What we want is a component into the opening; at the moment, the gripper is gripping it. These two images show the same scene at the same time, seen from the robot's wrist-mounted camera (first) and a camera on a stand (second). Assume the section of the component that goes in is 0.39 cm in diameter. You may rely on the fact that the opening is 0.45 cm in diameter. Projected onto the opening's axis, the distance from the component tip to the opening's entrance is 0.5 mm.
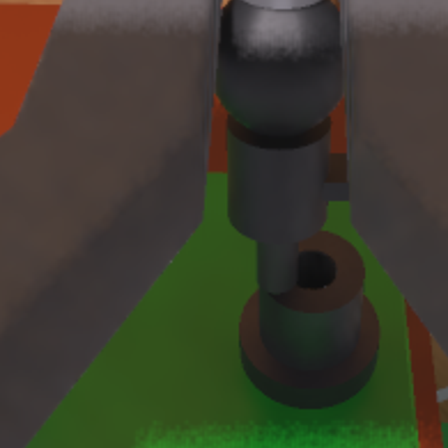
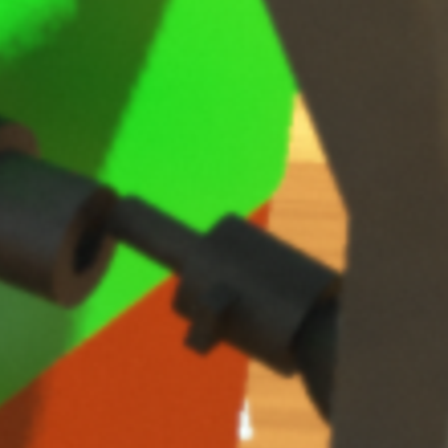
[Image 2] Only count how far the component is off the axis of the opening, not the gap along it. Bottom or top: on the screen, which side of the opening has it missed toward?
top
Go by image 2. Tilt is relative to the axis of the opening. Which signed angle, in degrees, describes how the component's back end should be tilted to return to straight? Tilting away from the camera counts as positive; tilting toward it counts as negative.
-6°
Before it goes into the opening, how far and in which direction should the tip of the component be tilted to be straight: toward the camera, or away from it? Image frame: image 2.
6° away from the camera
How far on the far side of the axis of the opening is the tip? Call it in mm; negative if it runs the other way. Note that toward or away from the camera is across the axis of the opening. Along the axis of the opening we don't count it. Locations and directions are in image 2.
1.9
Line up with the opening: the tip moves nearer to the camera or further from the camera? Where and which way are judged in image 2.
nearer
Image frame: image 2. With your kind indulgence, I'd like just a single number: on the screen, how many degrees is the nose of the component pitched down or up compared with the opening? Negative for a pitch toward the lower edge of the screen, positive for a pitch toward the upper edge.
+9°
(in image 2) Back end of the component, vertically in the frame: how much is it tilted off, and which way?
9°, down
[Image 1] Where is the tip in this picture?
(276, 279)
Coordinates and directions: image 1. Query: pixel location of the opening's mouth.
(311, 269)
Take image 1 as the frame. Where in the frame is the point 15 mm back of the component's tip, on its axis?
(278, 146)
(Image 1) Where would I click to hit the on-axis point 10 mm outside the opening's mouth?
(315, 197)
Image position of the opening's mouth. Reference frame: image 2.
(89, 247)
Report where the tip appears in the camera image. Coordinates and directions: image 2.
(119, 213)
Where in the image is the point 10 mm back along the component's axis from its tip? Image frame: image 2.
(228, 276)
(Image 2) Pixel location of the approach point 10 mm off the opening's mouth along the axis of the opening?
(202, 291)
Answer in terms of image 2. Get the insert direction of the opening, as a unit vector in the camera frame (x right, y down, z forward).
[-0.81, -0.32, 0.50]
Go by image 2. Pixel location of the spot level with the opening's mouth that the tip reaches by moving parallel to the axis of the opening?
(114, 211)
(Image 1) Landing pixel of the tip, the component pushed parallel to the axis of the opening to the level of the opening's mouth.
(276, 283)
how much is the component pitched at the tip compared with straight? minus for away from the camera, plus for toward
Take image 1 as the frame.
+10°
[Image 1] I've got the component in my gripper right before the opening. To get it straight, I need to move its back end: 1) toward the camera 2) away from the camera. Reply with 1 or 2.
1
